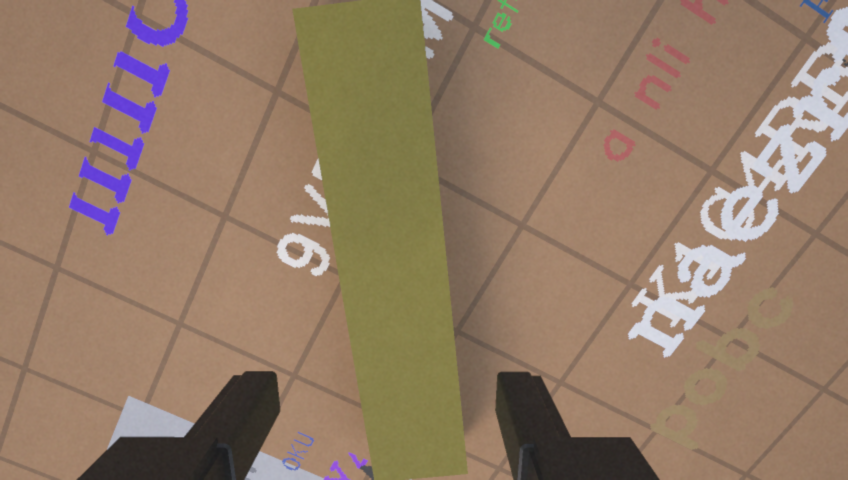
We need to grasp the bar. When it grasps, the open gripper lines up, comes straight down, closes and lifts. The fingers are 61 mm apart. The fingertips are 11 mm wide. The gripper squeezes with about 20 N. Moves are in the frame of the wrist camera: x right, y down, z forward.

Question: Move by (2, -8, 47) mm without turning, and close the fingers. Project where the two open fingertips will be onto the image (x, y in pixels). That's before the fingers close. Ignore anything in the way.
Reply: (328, 327) and (479, 327)

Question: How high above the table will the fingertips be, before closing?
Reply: 10 mm

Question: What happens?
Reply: It's held firmly, and lifts cleanly.
